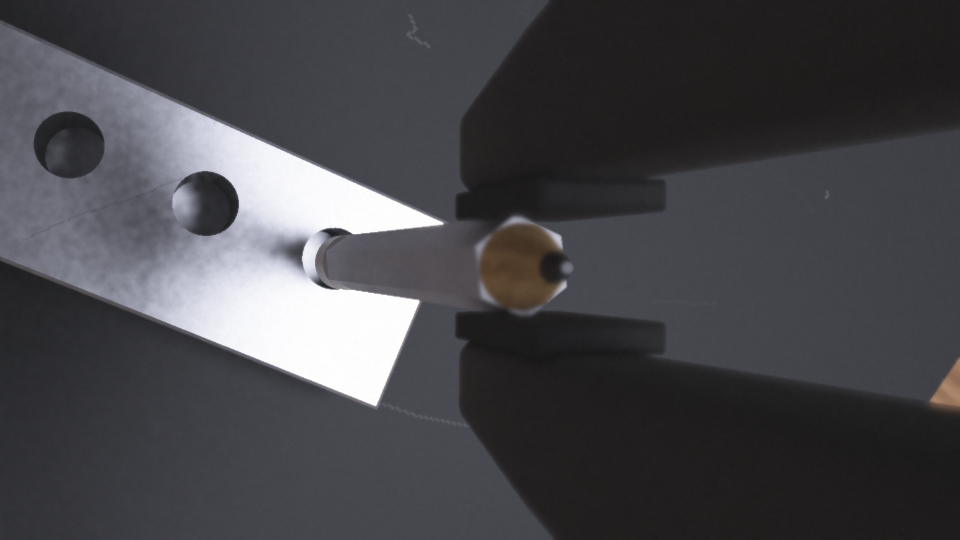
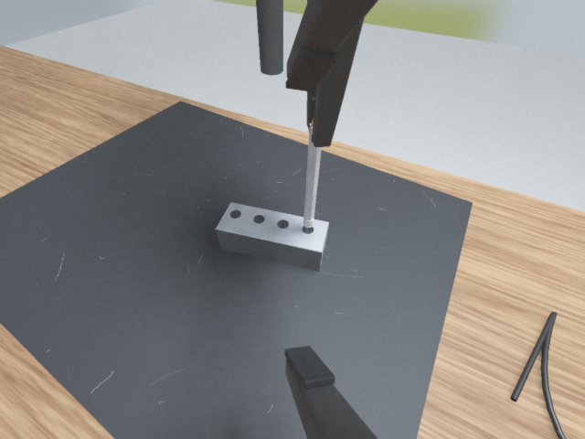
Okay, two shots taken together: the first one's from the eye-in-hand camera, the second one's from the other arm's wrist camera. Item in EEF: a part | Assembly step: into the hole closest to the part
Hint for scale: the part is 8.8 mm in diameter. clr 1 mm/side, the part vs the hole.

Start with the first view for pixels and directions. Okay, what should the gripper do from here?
It's lined up and straight, so guide it straight in.
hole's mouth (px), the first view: (334, 258)
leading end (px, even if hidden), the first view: (340, 262)
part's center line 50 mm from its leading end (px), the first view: (405, 264)
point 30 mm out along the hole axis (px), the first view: (366, 257)
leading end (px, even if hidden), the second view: (308, 224)
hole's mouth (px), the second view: (307, 229)
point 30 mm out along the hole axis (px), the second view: (309, 206)
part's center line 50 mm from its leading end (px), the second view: (312, 181)
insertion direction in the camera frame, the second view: [-0.01, 0.66, 0.75]
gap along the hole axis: 7.1 mm
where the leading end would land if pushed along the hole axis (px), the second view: (307, 229)
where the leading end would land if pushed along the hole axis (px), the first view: (333, 262)

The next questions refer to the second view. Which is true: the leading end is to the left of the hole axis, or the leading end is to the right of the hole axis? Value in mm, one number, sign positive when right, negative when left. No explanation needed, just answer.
+0.1

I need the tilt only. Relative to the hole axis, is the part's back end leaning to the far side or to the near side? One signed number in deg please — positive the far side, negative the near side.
0

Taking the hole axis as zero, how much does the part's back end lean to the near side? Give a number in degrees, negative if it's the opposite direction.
0
